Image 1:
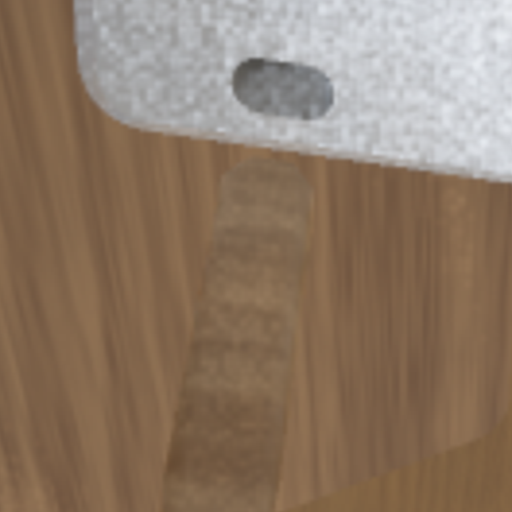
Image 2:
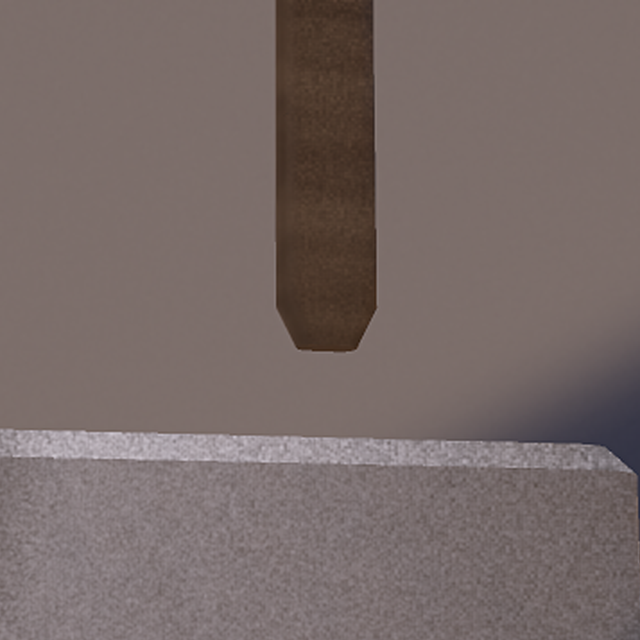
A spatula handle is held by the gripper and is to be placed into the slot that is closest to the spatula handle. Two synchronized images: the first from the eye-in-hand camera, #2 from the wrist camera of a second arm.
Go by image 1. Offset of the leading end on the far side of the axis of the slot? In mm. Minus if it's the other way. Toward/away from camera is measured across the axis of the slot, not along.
2.7

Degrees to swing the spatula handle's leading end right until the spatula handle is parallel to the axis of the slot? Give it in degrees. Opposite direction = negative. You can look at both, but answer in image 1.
0

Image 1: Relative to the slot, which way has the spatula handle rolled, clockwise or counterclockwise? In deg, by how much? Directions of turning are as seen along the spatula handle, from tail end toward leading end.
0°

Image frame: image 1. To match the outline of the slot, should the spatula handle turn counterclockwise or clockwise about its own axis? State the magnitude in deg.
0°
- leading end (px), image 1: (270, 172)
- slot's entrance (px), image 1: (282, 89)
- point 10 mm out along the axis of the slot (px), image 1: (275, 139)
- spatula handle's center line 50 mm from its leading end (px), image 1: (219, 491)
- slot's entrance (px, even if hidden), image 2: (333, 467)
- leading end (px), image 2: (326, 348)
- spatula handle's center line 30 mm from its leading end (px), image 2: (324, 52)
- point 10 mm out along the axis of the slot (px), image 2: (331, 362)
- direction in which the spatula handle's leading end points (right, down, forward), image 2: [-0.01, 0.99, -0.13]
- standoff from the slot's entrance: 11.9 mm
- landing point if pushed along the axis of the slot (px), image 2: (328, 470)
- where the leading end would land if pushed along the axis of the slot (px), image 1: (279, 113)

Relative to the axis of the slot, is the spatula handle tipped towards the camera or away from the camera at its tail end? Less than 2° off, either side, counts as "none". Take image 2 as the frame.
none
